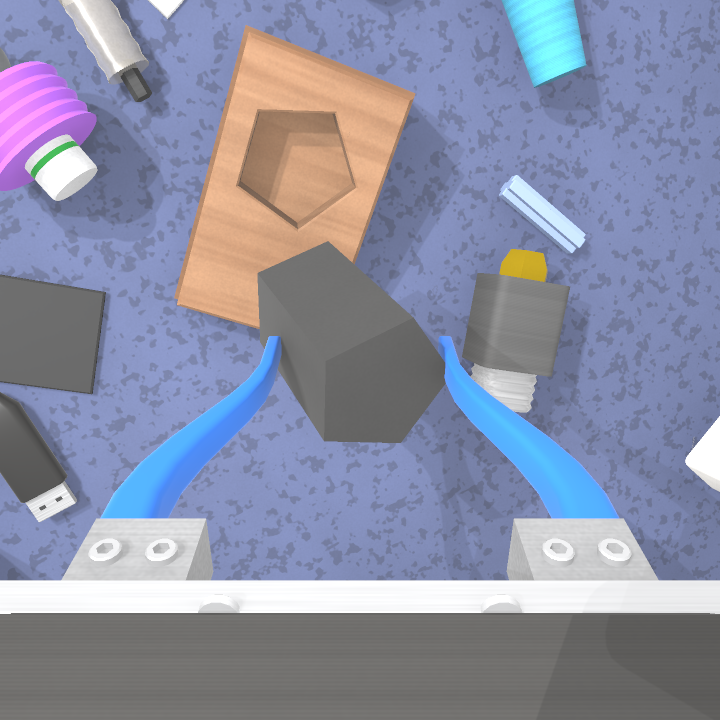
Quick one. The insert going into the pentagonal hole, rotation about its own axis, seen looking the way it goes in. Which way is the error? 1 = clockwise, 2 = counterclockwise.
2
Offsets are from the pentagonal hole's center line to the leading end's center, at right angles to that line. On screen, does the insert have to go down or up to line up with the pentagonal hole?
Up
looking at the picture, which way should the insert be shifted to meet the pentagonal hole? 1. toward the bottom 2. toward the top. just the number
2
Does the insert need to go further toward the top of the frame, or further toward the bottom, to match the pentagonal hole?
Further toward the top
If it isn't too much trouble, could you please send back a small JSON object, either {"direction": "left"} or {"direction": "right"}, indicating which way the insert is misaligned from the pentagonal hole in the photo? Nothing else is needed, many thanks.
{"direction": "right"}
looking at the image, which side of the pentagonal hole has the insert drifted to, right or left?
right
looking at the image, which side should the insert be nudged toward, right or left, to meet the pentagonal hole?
left
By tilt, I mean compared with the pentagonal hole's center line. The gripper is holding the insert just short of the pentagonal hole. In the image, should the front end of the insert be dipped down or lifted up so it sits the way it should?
down
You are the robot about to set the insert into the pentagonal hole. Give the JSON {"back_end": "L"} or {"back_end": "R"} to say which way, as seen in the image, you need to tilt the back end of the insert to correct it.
{"back_end": "L"}
